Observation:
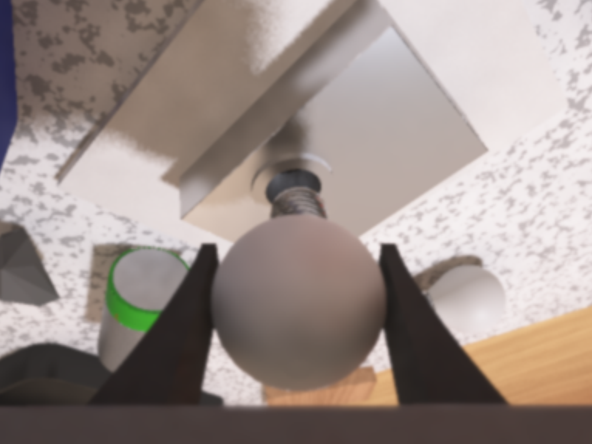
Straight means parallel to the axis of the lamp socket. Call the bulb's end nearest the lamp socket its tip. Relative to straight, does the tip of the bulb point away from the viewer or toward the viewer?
away
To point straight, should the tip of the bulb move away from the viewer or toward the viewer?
toward
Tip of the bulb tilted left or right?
Right
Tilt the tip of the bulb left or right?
Left
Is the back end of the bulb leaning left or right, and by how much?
Left, 6°
